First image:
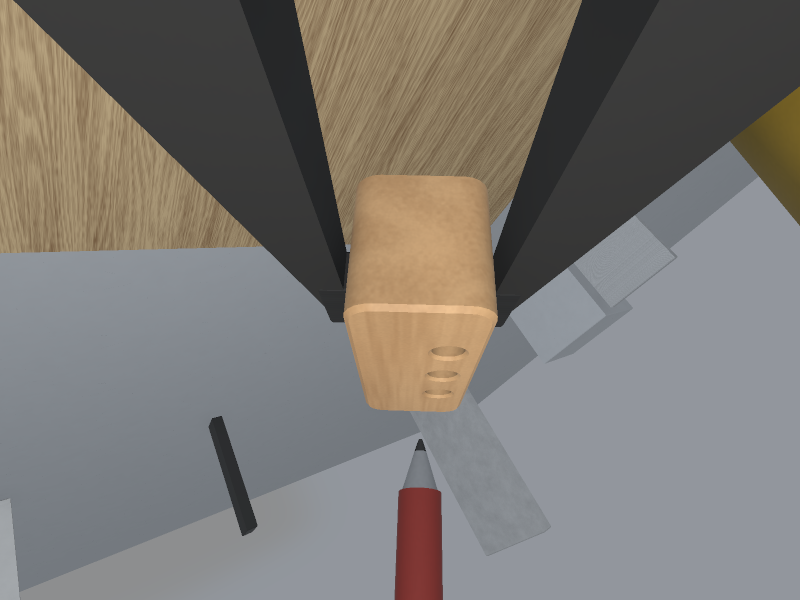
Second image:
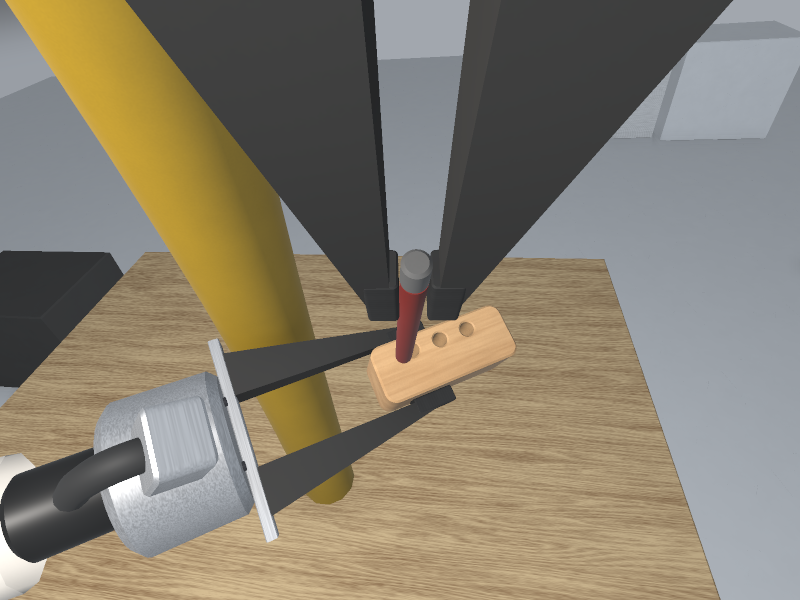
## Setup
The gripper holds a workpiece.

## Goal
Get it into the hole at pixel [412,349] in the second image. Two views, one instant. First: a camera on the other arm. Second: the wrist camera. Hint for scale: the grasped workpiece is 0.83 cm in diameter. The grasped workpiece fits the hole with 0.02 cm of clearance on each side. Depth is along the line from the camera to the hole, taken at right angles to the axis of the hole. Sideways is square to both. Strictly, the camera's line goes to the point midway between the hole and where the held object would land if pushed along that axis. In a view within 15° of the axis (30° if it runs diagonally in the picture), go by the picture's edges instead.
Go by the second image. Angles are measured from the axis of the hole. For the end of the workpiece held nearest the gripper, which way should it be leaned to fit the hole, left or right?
right

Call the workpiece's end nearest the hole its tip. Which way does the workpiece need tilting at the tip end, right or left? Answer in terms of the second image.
Left

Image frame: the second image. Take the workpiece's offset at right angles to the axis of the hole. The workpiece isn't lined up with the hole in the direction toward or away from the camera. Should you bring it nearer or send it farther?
Farther

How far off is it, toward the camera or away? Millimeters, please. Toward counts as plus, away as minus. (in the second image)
+14.8 mm

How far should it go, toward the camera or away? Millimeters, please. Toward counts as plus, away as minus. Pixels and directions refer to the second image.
-14.8 mm

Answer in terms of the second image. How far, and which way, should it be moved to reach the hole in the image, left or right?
1.8 mm right

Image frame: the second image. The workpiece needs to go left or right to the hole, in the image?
Right

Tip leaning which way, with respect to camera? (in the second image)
Away from the camera.

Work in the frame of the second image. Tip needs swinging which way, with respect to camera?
Toward the camera.
